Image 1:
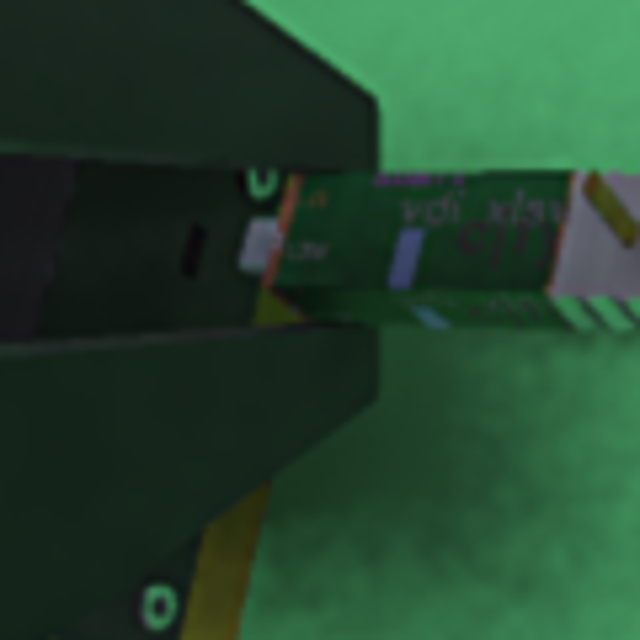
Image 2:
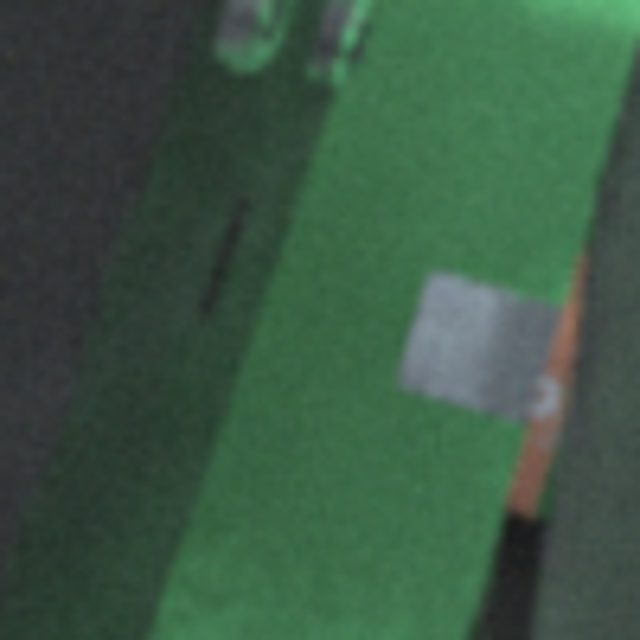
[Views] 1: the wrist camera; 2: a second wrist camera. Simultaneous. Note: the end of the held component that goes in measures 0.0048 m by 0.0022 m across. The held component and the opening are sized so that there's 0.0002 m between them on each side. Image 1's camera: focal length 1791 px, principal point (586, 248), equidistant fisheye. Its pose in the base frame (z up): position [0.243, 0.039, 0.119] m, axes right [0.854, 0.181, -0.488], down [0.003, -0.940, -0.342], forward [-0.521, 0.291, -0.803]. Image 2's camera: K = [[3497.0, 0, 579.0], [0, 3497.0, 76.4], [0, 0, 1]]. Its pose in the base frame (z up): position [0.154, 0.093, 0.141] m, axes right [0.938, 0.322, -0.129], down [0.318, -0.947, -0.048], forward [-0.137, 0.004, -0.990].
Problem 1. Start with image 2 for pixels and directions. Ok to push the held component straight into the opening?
Not yet. Tilt the held component's rear end 3° down in the image and 6° toward the camera, pivoting on its tip. Twist it 6° counterclockwise, as seen from its rear end. Shift the held component 1.3 mm away from the camera. Then push it straight in.
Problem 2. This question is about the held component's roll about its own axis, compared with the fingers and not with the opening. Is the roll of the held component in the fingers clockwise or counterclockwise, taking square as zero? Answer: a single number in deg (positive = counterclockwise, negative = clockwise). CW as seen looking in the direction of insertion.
-26
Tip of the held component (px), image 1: (251, 247)
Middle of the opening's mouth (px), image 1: (193, 251)
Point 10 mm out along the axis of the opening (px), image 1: (271, 251)
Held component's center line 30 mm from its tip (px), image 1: (542, 250)
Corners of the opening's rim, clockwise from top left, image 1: (191, 221), (208, 230), (195, 280), (178, 272)
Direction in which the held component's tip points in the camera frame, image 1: [-0.91, -0.01, 0.42]
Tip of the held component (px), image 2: (415, 327)
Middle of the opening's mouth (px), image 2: (225, 256)
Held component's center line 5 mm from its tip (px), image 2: (534, 364)
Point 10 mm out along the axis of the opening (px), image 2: (454, 337)
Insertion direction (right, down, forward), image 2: [-0.94, -0.32, 0.14]
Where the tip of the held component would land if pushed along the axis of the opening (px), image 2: (217, 258)
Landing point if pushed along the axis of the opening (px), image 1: (185, 247)
